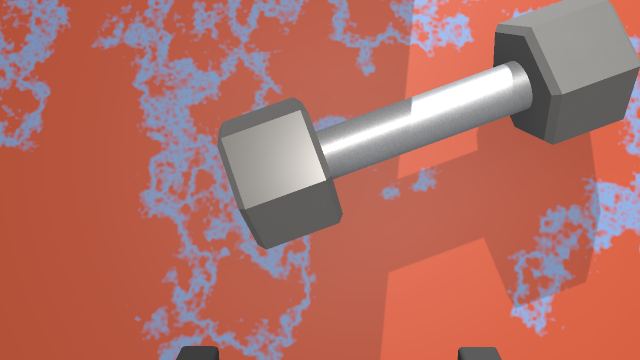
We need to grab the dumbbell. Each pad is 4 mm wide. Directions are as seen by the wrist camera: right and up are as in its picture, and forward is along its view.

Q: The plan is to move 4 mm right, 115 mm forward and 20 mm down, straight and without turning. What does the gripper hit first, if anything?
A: Nothing

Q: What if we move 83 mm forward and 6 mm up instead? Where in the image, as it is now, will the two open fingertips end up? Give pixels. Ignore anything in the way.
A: (258, 275) and (403, 275)
